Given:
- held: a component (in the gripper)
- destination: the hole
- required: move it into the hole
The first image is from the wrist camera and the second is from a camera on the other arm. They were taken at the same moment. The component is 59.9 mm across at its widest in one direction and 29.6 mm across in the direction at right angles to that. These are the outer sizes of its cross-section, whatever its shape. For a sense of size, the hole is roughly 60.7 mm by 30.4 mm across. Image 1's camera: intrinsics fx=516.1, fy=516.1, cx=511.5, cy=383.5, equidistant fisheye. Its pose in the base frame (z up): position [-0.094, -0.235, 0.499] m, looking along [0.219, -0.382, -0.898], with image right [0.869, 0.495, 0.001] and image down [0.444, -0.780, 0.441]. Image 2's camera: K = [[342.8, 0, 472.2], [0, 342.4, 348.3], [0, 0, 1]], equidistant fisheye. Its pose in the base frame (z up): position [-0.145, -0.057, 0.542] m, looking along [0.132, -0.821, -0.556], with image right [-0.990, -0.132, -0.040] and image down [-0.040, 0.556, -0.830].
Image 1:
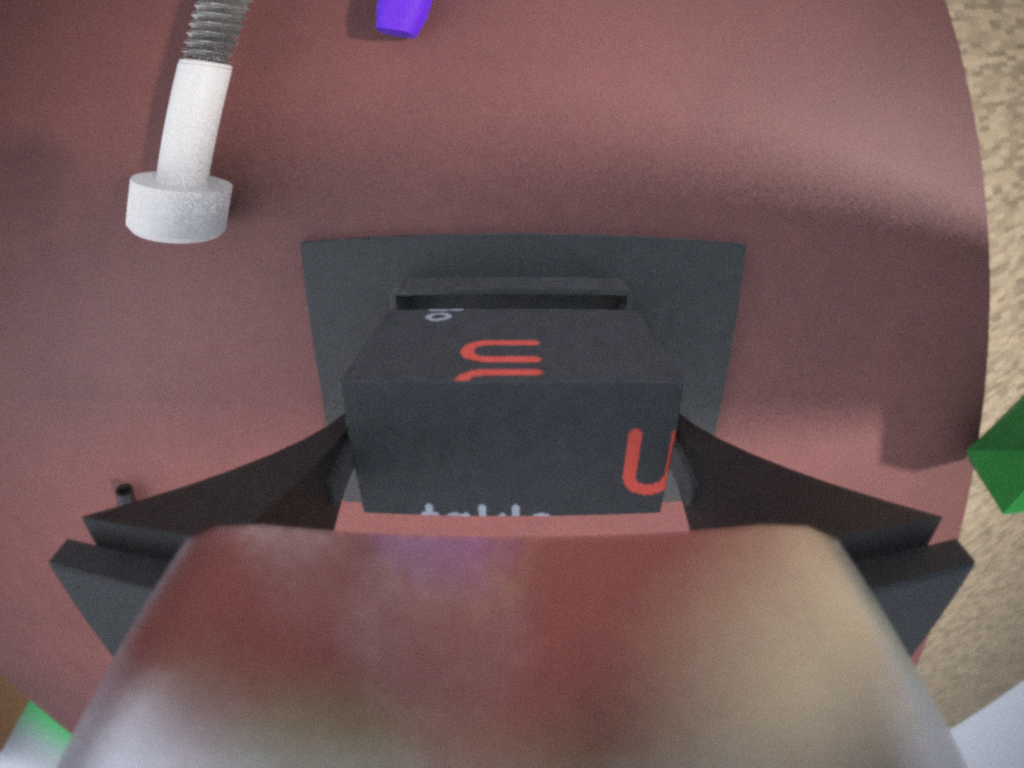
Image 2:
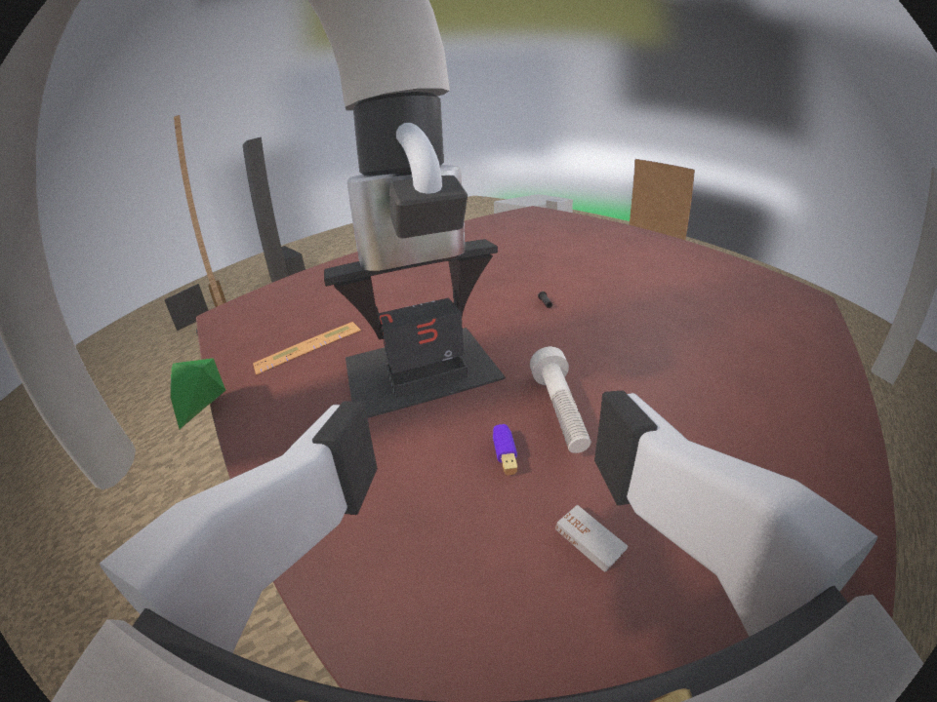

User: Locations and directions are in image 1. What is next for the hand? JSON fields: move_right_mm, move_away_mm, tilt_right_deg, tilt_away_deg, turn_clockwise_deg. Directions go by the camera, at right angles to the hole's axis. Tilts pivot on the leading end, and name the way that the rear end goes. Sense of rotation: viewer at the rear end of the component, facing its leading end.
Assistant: {"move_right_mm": -0.1, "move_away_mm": 0.0, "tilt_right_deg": 0, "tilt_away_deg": 0, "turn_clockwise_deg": 0}
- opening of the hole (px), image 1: (511, 348)
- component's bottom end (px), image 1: (511, 365)
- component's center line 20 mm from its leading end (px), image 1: (511, 403)
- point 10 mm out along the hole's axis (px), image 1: (511, 363)
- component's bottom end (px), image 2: (424, 355)
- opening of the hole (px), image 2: (425, 365)
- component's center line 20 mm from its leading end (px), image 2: (421, 334)
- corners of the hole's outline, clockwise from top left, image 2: (387, 364), (453, 348), (465, 366), (394, 385)
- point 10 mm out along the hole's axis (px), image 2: (424, 356)
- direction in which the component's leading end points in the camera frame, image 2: [0.04, 0.83, 0.56]
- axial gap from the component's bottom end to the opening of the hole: 11.1 mm
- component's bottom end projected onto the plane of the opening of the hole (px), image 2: (425, 365)
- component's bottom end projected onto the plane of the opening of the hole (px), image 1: (511, 348)
